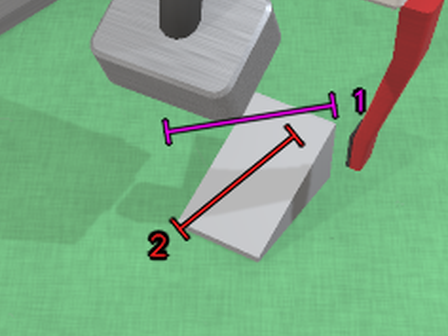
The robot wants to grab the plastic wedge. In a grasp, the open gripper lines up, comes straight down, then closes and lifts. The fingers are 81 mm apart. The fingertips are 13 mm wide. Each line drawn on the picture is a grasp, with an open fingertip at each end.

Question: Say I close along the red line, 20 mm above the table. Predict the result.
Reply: A finger hits the plastic wedge on the way in.
